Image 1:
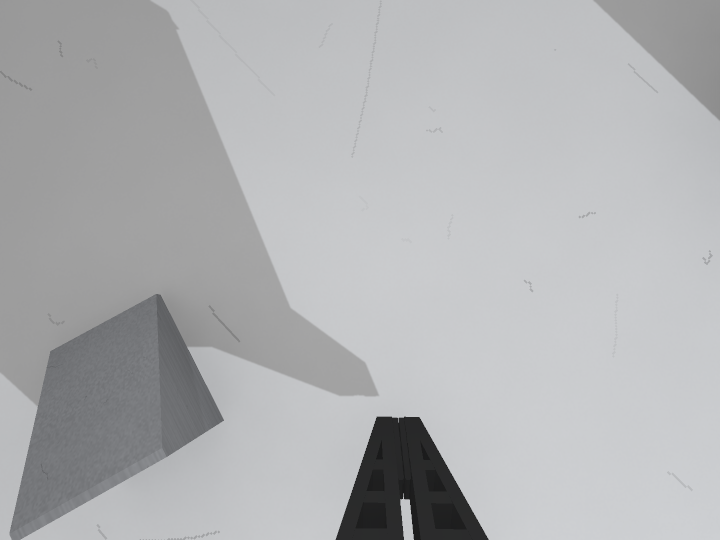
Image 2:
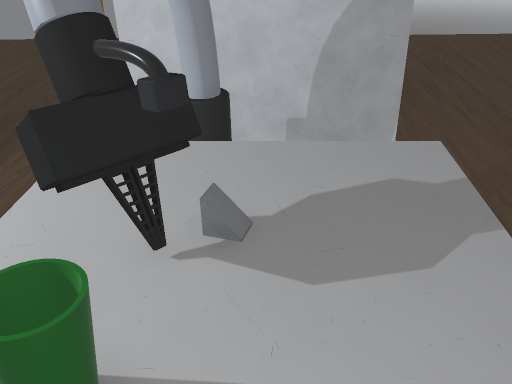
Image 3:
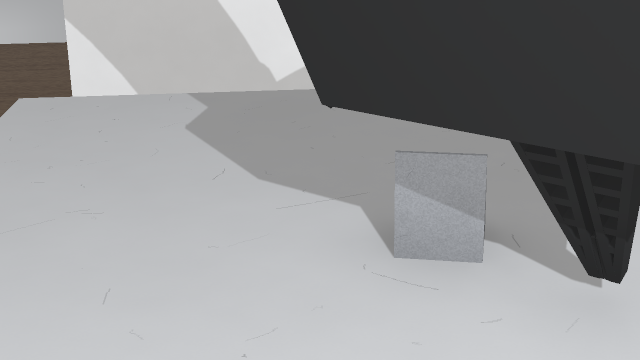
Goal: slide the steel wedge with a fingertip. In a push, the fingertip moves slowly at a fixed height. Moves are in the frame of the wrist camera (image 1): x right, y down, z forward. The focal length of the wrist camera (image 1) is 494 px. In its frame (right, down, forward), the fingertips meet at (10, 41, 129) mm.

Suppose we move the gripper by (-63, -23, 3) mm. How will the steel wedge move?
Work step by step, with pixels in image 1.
The push goes from (397, 426) to (160, 338).
In image 1, it goes mostly left.
The center of mass is at (124, 411). Projected to the push's height, it's at (134, 408).
The push's line passes above the center of mass.
Pushing left, above the center of mass, turns it counterclockwise.
Answer: It slides, and turns counterclockwise by about 15° (seen from above).

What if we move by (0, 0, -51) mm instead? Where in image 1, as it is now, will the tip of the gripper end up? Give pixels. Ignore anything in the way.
(421, 527)
